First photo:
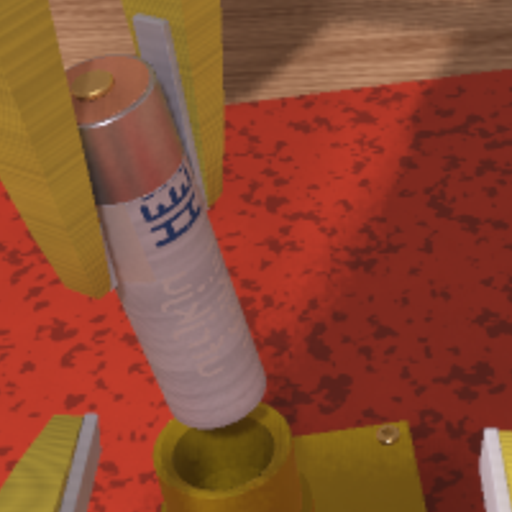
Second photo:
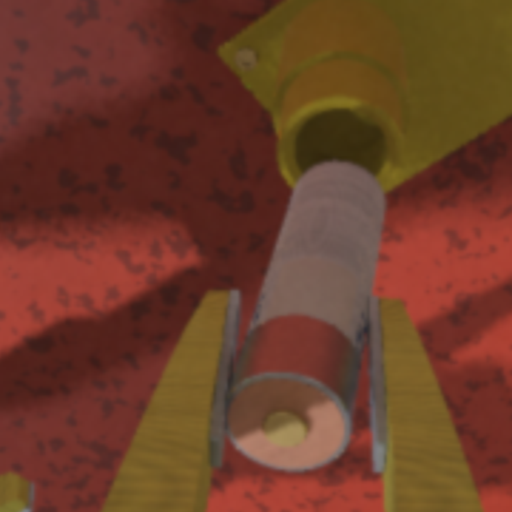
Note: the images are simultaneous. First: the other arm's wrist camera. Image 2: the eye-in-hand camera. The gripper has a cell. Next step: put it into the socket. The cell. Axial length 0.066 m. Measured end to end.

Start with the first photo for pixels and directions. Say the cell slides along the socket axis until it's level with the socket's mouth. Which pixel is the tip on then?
[230, 448]
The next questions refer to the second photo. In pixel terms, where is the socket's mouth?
[340, 155]
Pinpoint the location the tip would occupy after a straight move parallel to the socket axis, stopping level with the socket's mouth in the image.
[340, 164]
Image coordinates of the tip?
[339, 202]
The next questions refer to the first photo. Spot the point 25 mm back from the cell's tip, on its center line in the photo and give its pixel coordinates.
[176, 291]
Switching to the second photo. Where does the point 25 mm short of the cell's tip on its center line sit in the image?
[322, 270]
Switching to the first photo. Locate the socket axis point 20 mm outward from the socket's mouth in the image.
[203, 367]
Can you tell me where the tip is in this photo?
[217, 391]
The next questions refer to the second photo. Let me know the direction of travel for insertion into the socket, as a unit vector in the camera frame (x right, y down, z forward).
[0.00, -0.61, 0.79]
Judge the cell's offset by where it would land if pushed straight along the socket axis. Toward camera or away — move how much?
2 mm toward the camera.
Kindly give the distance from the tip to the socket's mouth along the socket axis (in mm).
15
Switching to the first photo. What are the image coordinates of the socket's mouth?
[221, 444]
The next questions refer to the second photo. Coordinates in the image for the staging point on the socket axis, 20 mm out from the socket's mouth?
[339, 207]
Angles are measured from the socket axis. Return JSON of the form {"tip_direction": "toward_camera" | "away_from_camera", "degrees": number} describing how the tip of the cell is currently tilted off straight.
{"tip_direction": "away_from_camera", "degrees": 4}
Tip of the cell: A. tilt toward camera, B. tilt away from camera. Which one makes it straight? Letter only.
A
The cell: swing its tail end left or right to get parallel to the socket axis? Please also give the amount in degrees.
6° right
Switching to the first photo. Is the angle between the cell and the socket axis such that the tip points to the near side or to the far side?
far side
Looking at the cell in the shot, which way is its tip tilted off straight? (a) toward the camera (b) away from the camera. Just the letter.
b
